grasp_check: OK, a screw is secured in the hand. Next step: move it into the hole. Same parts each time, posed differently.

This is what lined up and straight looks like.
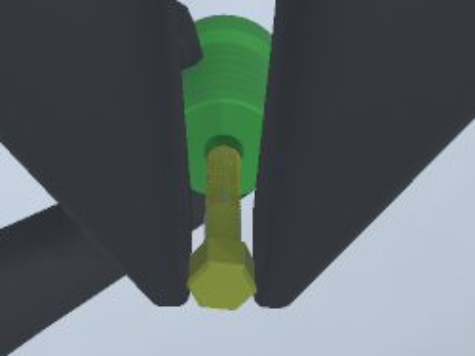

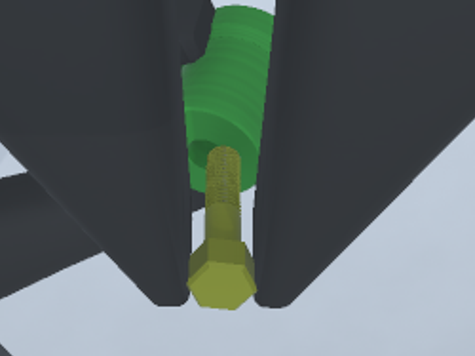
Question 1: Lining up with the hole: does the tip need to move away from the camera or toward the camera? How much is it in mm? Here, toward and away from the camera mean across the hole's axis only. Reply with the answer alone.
Away, 1.7 mm

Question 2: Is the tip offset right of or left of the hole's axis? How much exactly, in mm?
Right, 2.6 mm

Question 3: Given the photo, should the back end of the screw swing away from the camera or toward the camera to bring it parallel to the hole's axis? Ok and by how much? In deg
Away, 14°

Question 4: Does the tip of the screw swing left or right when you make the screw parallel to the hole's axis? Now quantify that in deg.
Right, 12°

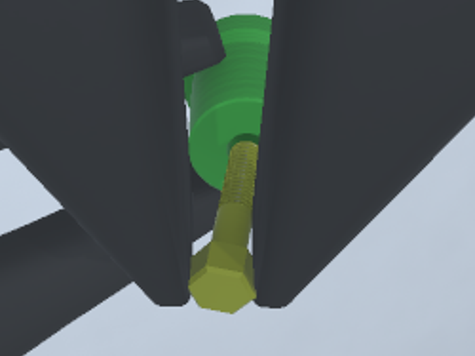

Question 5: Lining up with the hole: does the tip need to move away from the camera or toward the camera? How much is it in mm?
Away, 1.3 mm

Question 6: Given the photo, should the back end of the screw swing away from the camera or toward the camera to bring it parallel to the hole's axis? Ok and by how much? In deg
Toward, 4°

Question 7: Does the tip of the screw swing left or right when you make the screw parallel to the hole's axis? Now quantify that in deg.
Left, 8°

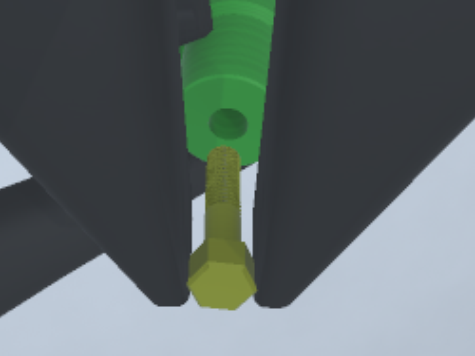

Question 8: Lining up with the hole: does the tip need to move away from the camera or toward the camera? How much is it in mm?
Toward, 0.3 mm

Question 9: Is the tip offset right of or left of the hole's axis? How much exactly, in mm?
Left, 0.1 mm

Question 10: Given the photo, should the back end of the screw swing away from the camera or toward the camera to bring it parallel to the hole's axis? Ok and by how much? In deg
Away, 5°

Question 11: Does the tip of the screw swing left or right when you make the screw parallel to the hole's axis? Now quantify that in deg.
Right, 4°

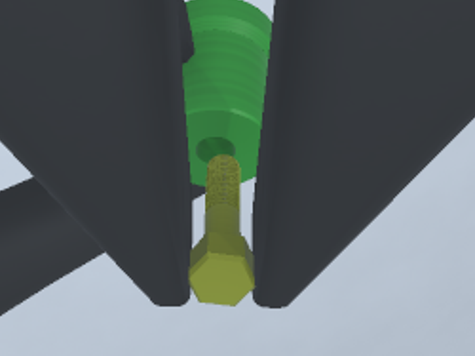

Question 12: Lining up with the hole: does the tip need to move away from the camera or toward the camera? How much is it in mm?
Toward, 0.1 mm

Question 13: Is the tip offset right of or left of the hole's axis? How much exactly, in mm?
Right, 1.2 mm

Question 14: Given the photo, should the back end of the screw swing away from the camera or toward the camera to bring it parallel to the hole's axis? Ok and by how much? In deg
Away, 18°

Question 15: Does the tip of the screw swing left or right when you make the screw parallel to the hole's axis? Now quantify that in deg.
0°
